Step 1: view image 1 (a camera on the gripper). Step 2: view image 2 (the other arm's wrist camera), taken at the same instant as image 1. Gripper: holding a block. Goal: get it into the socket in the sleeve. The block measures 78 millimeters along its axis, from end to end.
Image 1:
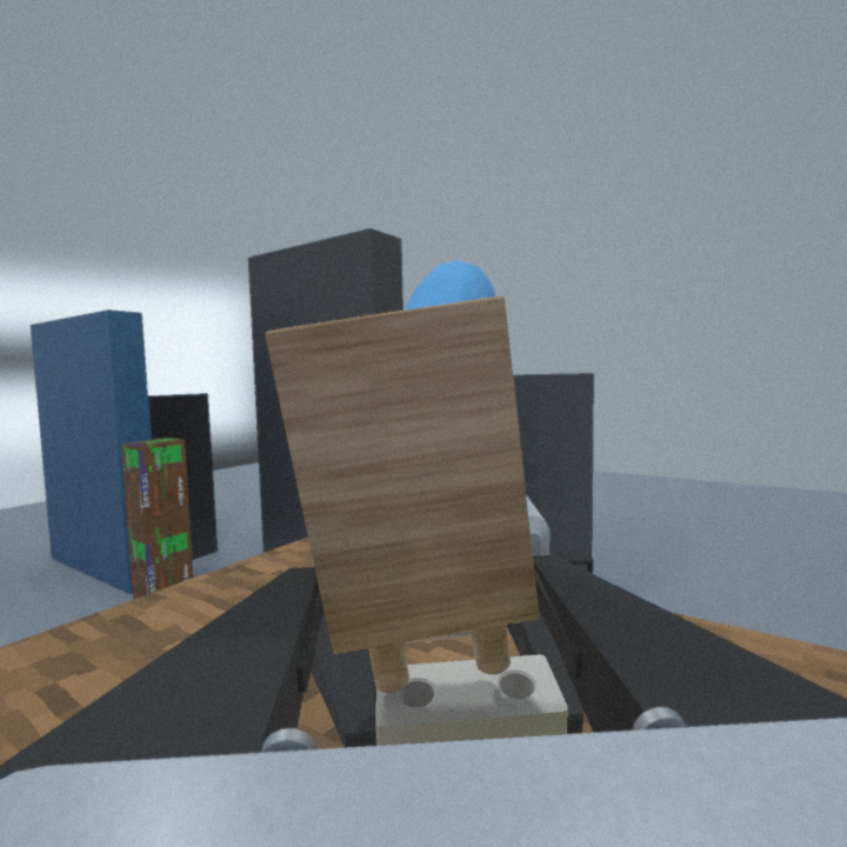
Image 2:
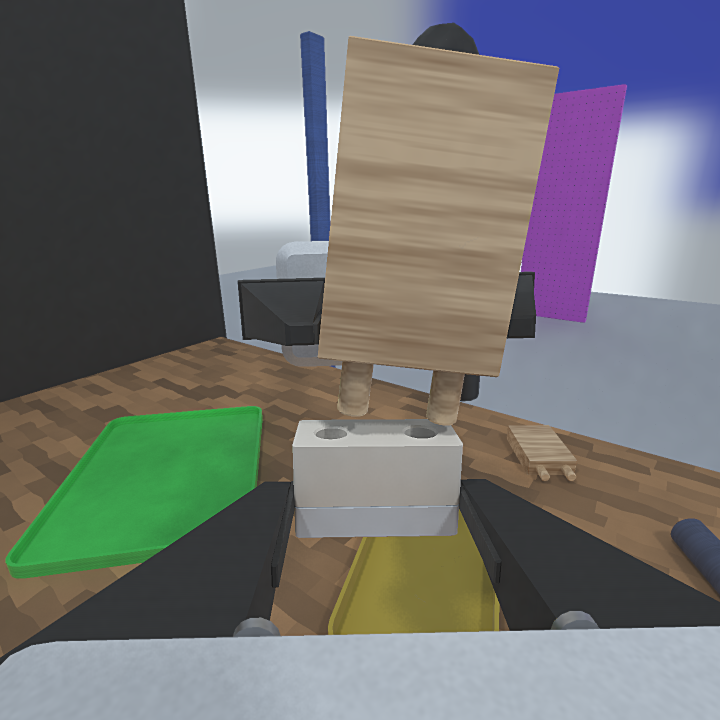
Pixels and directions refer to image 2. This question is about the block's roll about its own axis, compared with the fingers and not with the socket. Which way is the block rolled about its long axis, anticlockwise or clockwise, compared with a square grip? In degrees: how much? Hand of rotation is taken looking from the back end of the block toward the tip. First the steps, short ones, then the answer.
Across its tip, its midline runs from [337, 410] to [454, 422]
Square in the fingers, that would run from [337, 410] to [454, 422]
So it's rolled about 0°
=> 0°

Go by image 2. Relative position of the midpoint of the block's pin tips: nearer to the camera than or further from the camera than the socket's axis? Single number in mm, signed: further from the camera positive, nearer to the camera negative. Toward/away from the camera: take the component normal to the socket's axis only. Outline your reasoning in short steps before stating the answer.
Image 2: tip at [396, 416], socket at [375, 431]
Image 1: tip at [443, 673], socket at [466, 687]
Let g be the gap along the axis, d the offset away from image 2's camera, and s the offset to the right in image 2
s ≈ 5.1 mm
In image 2 it looks 4.0 mm out along the axis: 0.93 g + 0.38 d - 0.01 s = 4.0
In image 1 it looks 2.7 mm out along the axis: 0.76 g - 0.65 d - 0.03 s = 2.7
Solving: g = 4.2 mm, d = 0.5 mm
=> 0.5

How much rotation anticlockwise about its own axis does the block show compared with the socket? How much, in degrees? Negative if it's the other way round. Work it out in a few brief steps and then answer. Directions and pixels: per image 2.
Across its tip, its midline runs from [337, 410] to [454, 422]
Matched to the socket, that would run from [337, 410] to [454, 422]
So it's rolled about 0°
=> 0

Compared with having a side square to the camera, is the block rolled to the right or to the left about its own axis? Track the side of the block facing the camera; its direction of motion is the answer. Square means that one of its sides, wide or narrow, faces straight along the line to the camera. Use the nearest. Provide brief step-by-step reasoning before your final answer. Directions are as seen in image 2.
Across its tip, its midline runs from [337, 410] to [454, 422]
Square to the camera, that would run from [338, 407] to [456, 425]
So it's rolled about 9° to the right
=> right

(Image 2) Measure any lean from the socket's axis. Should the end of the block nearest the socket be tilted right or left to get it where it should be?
right

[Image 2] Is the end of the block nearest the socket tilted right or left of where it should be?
left

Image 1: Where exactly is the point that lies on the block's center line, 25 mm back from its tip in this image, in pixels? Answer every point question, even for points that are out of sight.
[426, 570]

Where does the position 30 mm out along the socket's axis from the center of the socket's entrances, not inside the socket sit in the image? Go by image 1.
[464, 564]

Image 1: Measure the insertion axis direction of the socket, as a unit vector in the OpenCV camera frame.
[0.04, 0.97, 0.23]

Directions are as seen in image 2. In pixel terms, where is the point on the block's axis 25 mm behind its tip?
[410, 317]

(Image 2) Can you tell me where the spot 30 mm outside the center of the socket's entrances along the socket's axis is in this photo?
[377, 312]

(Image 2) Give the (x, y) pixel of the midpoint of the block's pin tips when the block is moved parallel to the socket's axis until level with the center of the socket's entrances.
[396, 431]

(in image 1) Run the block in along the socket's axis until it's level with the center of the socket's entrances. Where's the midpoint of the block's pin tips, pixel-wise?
[443, 689]

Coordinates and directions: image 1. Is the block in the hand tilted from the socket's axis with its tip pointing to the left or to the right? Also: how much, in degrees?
6° right

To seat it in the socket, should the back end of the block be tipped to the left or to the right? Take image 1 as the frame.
right

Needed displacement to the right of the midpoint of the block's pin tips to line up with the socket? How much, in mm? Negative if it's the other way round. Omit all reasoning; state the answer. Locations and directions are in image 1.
5.1
